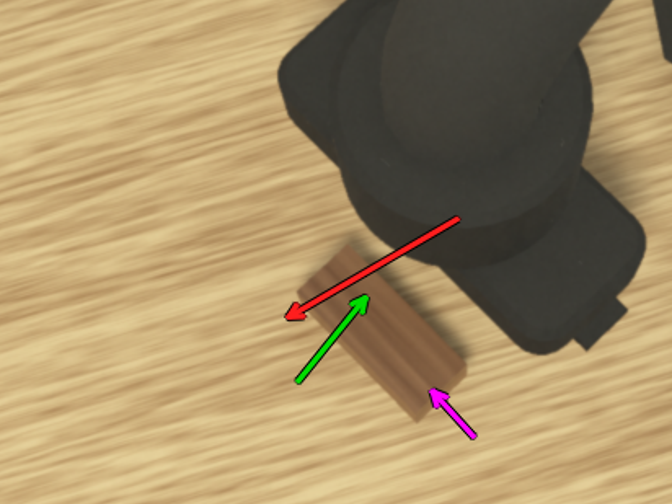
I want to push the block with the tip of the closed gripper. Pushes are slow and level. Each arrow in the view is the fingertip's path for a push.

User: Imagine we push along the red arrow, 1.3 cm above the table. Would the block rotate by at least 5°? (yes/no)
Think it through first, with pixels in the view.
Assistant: The push goes from (457, 219) to (288, 317).
In the view, it goes mostly left.
The center of mass is at (382, 334).
The push's line passes above the center of mass.
Pushing left, above the center of mass, turns it counterclockwise.
Answer: yes
